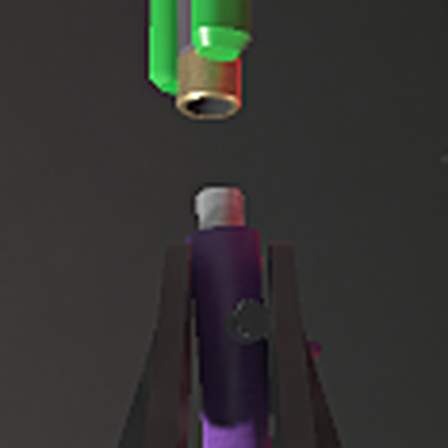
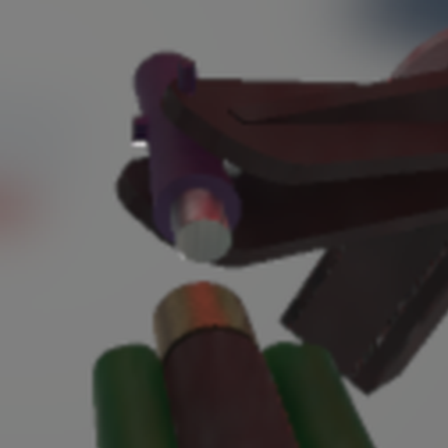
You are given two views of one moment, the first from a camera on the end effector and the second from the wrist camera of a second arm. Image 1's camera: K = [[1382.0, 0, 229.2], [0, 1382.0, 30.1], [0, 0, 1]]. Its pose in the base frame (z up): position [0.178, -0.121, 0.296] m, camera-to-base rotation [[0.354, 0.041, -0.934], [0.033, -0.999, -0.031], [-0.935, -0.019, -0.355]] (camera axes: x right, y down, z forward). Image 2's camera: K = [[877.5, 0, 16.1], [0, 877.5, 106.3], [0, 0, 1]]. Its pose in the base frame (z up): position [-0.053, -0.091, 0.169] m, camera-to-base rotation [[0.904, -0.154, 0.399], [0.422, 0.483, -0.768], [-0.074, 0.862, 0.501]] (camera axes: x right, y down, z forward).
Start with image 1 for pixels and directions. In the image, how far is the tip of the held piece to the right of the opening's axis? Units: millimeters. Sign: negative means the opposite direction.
1.5
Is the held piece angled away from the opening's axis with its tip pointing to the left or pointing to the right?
Left
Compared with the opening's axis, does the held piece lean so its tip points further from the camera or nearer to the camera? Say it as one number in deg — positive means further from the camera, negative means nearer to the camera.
0.2
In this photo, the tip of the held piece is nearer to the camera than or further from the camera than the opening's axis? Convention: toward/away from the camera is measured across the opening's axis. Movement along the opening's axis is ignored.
Nearer
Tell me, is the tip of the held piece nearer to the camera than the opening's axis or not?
Yes
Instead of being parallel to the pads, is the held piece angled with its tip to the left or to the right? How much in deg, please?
4.6° left
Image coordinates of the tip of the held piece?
(219, 194)
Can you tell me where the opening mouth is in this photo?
(208, 107)
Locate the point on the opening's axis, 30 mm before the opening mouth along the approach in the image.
(207, 315)
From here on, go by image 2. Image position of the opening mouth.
(198, 319)
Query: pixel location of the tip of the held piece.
(203, 241)
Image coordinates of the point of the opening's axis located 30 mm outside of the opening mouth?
(158, 179)
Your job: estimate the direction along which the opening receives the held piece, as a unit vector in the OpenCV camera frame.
[-0.02, 0.38, -0.93]
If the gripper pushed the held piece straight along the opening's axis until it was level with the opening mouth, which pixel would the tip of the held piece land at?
(229, 315)
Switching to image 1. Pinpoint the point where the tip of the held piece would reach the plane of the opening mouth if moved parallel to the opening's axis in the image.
(219, 100)
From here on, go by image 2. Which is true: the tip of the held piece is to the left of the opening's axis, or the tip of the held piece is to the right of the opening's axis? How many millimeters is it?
2.9 mm right
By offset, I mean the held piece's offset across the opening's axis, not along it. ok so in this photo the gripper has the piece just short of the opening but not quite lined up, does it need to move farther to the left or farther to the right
farther to the left
